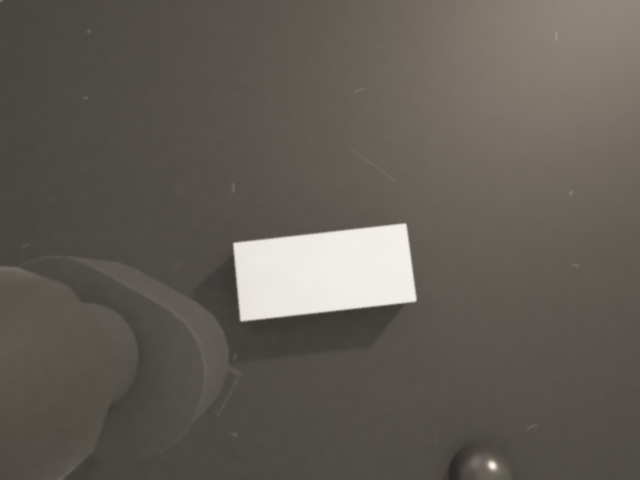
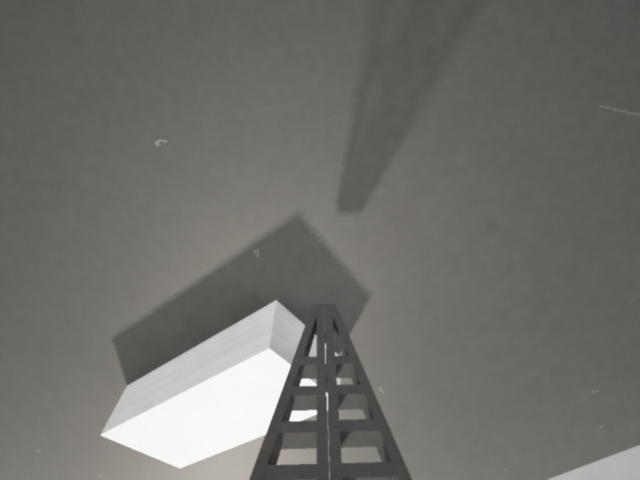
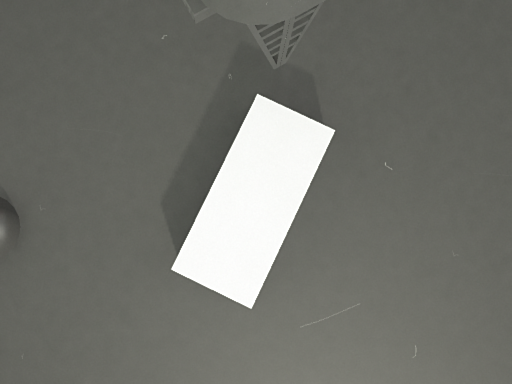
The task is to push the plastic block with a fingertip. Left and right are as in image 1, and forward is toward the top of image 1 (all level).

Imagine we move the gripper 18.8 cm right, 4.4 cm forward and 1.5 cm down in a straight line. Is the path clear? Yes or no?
No
